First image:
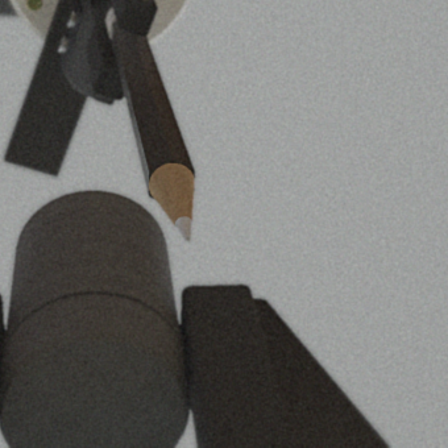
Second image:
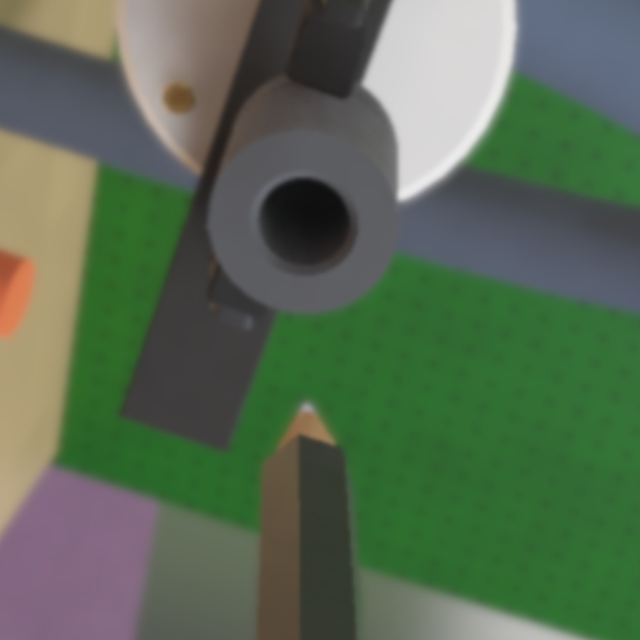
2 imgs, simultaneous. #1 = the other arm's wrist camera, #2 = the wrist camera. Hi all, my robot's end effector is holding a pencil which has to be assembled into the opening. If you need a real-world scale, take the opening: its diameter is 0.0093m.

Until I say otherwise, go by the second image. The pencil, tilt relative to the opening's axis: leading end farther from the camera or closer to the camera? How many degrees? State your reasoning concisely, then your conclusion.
Leading end at [306, 407]
30 mm back along its center line: [309, 532]
If it were straight, that would be at [291, 541]
The difference has a component of 11.2 px closer to the camera
At about 10.8 px/mm, that's 11.2 / 10.8 = 1.0 mm
Its back end leans asin(1.0 / 30) = 2° that way, so its leading end points farther from the camera
Answer: 2 degrees farther
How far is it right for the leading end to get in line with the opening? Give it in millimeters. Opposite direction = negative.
-2.7
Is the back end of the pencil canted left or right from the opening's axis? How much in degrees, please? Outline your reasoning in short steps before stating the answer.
Leading end at [306, 407]
30 mm back along its center line: [309, 532]
If it were straight, that would be at [291, 541]
The difference has a component of 16.9 px right
At about 12.12 px/mm, that's 16.9 / 12.12 = 1.4 mm
Its back end leans asin(1.4 / 30) = 3° that way, so its leading end points left
Answer: 3 degrees right
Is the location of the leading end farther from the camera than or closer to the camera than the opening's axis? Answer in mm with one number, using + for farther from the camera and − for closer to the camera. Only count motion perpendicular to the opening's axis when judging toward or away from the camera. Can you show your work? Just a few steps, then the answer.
The second image: leading end at [306, 407], opening at [304, 224]
The first image: leading end at [188, 239], opening at [91, 257]
Let g be the gap along the axis, d the offset away from the second image's camera, and s the offset to the right in the second image
s ≈ 2.7 mm
In the second image it looks 17.4 mm out along the axis: 0.29 g + 0.96 d - 0.02 s = 17.4
In the first image it looks 2.1 mm out along the axis: 0.53 g - 0.18 d - 0.83 s = 2.1
Solving: g = 13.0 mm, d = 14.2 mm
Answer: 14.2
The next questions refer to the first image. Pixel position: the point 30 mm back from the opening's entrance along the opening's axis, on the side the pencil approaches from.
[90, 152]
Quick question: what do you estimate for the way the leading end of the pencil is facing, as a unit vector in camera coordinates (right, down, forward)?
[0.11, 0.37, -0.92]
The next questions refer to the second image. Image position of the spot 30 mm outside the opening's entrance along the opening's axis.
[288, 323]
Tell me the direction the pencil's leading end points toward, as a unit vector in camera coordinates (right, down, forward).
[-0.10, -0.40, 0.91]
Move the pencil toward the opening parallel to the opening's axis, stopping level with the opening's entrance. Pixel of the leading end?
[312, 360]
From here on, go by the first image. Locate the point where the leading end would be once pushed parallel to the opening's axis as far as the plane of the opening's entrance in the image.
[198, 292]
